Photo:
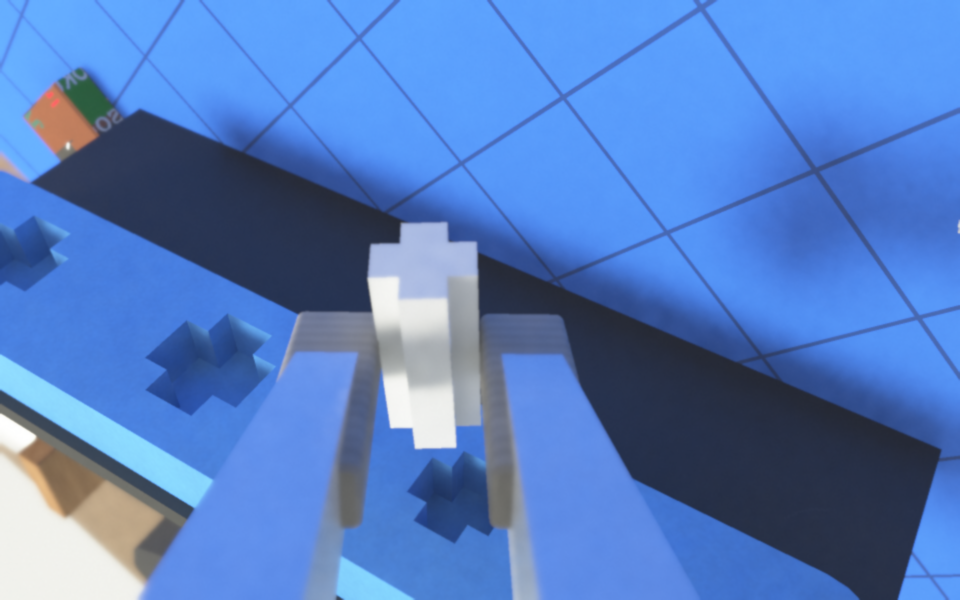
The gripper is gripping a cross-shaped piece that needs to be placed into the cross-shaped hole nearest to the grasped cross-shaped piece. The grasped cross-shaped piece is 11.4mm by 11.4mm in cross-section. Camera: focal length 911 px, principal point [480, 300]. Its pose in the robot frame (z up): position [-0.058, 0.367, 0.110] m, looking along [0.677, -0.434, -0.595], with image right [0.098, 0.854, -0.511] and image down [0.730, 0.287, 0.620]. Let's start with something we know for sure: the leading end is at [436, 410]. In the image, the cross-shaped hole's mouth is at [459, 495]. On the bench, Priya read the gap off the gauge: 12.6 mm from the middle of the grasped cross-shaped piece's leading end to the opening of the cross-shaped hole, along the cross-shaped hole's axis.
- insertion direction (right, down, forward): [-0.02, 0.68, 0.73]
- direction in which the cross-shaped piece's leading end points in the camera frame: [0.01, 0.68, 0.74]
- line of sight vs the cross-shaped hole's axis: 31°
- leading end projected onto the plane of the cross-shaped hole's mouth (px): [437, 464]
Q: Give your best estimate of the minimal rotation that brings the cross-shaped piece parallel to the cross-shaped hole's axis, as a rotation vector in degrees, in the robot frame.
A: [0, -2, -1]
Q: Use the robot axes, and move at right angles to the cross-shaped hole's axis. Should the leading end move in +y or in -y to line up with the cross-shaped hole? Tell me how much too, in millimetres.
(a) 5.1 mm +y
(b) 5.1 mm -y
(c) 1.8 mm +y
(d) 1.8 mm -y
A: a
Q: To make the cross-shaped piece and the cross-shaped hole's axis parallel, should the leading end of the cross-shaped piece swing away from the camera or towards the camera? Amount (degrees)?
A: towards, 1°
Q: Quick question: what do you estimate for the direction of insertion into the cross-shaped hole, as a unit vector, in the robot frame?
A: [0.99, -0.14, 0.00]
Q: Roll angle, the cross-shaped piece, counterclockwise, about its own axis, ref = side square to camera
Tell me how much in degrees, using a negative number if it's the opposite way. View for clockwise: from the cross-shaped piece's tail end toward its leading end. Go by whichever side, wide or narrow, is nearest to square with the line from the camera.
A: -5
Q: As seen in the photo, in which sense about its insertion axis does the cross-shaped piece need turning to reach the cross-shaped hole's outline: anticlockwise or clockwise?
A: clockwise
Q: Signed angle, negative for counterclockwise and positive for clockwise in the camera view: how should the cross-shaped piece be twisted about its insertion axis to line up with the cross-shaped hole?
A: 32°
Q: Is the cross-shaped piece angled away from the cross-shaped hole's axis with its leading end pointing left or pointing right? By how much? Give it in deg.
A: right, 2°
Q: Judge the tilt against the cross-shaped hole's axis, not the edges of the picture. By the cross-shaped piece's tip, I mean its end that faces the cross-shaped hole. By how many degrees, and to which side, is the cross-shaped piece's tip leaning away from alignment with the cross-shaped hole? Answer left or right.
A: 2 degrees, right
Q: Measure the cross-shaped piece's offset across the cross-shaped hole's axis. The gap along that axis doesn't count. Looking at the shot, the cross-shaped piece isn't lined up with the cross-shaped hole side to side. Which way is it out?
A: Left
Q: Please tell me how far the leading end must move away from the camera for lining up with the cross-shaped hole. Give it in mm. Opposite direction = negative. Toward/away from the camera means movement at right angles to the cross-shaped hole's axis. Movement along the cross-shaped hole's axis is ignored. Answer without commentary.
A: -5.0
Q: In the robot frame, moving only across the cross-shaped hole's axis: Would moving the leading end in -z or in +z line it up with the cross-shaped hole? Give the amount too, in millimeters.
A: +z, 2.6 mm
